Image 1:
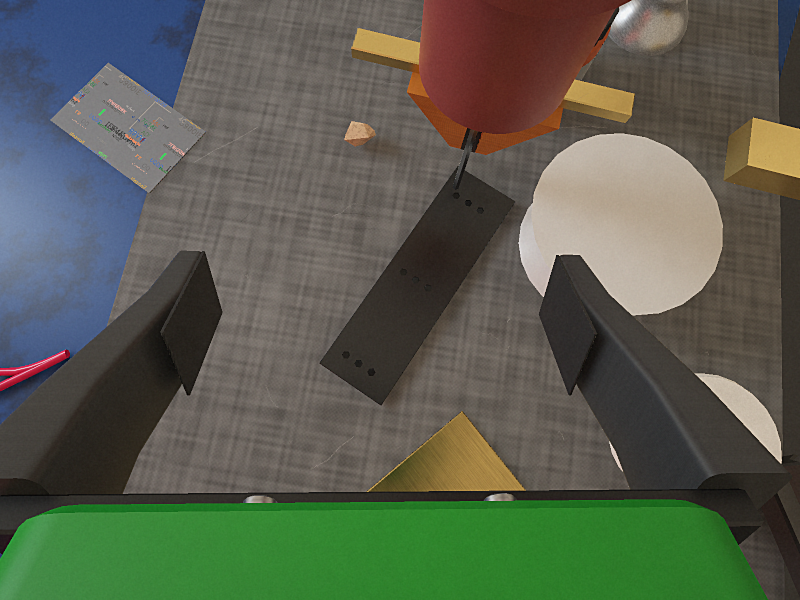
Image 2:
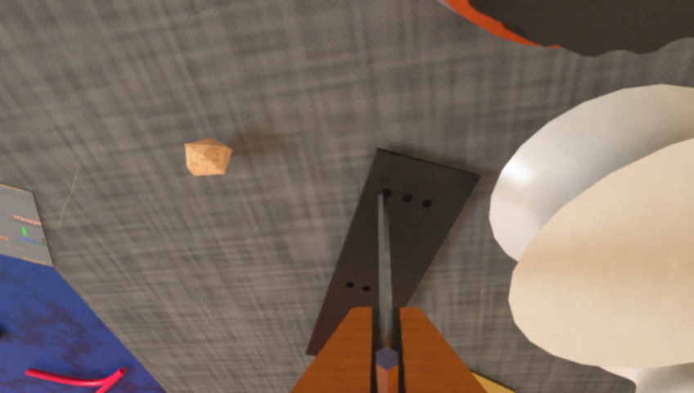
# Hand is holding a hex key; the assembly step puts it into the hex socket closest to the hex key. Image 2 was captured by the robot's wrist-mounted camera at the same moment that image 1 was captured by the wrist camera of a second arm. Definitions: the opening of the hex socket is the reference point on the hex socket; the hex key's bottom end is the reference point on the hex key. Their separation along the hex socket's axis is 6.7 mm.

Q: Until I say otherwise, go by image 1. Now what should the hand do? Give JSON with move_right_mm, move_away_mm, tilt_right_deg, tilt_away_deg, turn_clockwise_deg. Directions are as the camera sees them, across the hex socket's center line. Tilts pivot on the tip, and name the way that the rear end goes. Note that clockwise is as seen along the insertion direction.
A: {"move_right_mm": 2.1, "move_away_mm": -2.2, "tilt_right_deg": 0, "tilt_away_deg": 3, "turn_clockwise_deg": 19}
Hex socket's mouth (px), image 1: [456, 195]
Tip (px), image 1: [455, 186]
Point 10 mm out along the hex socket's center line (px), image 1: [458, 188]
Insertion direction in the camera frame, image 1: [-0.03, 0.21, 0.98]
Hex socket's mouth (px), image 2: [387, 192]
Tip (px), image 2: [382, 197]
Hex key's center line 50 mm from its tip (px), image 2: [385, 304]
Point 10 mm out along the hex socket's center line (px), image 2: [387, 206]
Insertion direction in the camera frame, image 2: [0.07, -0.56, 0.82]
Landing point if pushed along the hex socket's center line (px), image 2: [382, 188]
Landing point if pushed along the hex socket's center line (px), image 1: [454, 191]

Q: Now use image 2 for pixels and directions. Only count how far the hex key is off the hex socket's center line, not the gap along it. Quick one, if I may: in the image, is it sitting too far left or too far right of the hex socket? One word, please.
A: left

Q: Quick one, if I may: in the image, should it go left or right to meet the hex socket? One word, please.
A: right
